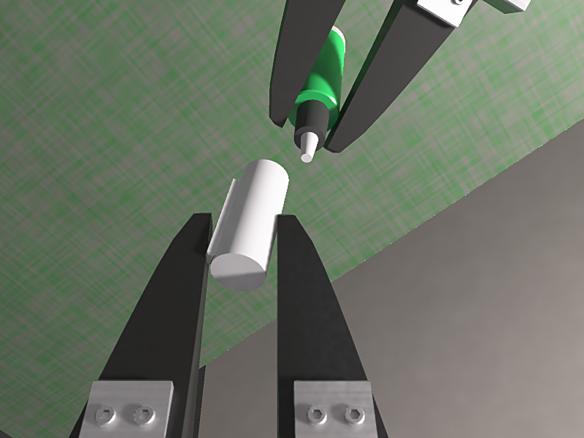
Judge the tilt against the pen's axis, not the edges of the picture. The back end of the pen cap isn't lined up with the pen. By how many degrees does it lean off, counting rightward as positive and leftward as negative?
-2°
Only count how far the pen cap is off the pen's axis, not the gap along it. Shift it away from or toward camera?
Toward
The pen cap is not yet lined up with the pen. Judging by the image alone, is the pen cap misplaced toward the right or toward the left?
Toward the left
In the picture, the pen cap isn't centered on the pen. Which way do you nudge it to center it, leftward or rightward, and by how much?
Rightward, 12.5 mm
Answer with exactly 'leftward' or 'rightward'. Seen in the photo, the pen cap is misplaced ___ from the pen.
leftward
